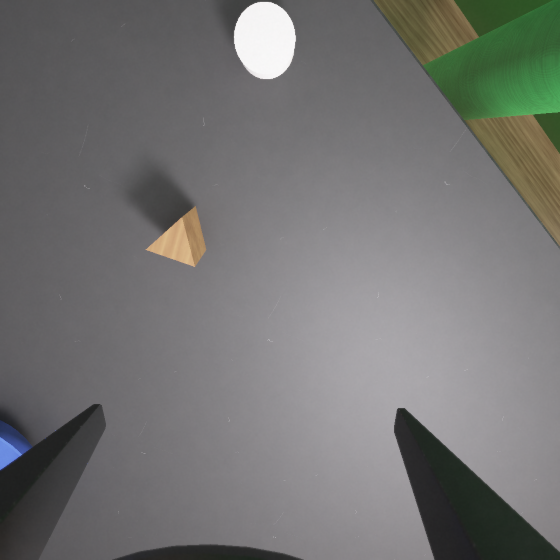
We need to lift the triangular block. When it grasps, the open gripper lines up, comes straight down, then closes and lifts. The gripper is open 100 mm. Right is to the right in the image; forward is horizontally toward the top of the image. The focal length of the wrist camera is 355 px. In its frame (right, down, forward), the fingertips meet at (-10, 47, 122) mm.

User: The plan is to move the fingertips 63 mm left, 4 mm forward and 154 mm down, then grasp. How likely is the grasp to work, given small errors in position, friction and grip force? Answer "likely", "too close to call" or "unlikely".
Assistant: too close to call

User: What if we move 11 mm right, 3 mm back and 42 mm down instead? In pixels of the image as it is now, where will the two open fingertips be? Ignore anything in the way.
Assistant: (171, 353) and (390, 355)

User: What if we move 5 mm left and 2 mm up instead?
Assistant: (87, 418) and (382, 422)

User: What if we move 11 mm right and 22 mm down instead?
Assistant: (157, 375) and (407, 378)
